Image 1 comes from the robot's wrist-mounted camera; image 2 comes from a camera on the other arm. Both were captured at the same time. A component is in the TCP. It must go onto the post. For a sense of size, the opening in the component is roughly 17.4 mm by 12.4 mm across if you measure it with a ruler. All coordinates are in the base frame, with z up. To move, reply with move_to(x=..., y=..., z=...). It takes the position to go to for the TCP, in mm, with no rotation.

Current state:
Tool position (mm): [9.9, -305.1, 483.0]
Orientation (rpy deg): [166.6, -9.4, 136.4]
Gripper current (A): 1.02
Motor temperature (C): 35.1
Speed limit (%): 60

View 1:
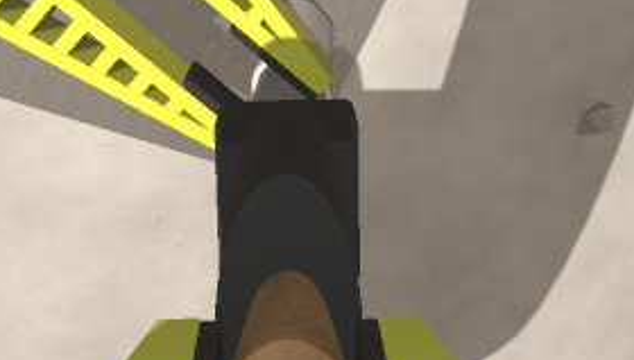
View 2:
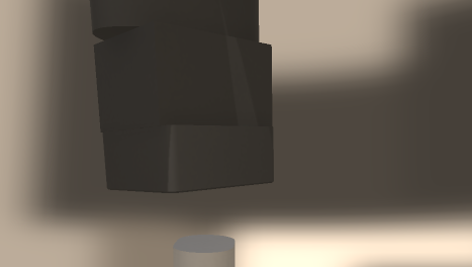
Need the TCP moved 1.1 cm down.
move_to(x=9.9, y=-305.1, z=472.0)
